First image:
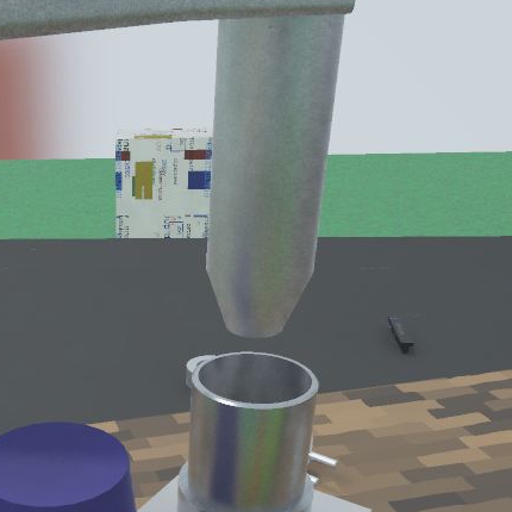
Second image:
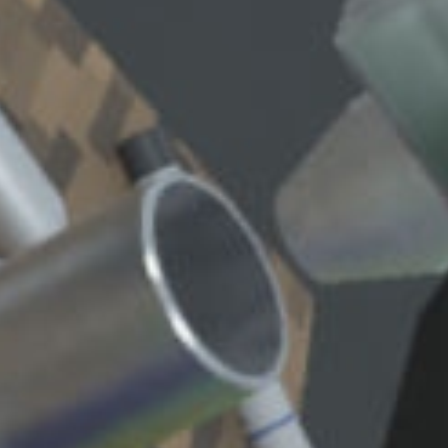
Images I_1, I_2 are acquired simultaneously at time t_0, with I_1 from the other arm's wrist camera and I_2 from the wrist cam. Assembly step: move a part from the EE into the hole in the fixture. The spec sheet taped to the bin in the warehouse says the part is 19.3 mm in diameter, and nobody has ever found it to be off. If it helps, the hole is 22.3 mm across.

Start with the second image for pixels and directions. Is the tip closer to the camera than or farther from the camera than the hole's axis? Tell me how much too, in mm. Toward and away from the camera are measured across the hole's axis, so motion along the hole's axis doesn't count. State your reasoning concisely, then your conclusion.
The second image: tip at (305, 235), hole at (220, 277)
The first image: tip at (254, 327), hole at (254, 377)
Let g be the gap along the axis, d the offset away from the second image's camera, and s the offset downward in the second image
s ≈ 0.3 mm
In the second image it looks 9.4 mm out along the axis: 0.9 g + 0.44 d = 9.4
In the first image it looks -0.9 mm across the axis (right is positive): 1.0 d - 0.09 s = -0.9
Solving: g = 10.9 mm, d = -0.9 mm
Final answer: 0.9 mm closer
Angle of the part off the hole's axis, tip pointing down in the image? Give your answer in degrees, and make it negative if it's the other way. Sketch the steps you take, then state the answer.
Tip at (305, 235)
10 mm back along its center line: (387, 191)
If it were straight, that would be at (387, 191)
The difference has a component of 0.1 px up in the image
At about 9.93 px/mm, that's 0.1 / 9.93 = 0.0 mm
Its tail end leans asin(0.0 / 10) = 0° that way
Final answer: 0
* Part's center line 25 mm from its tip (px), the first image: (265, 195)
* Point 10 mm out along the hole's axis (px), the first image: (258, 330)
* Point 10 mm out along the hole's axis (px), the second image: (299, 234)
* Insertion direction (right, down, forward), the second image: [-0.86, 0.48, 0.19]
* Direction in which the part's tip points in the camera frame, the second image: [-0.86, 0.48, 0.19]
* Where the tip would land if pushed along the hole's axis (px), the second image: (218, 281)
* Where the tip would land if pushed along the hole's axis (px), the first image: (249, 377)
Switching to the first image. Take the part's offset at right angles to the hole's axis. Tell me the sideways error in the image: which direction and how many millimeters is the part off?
Left, 0.9 mm
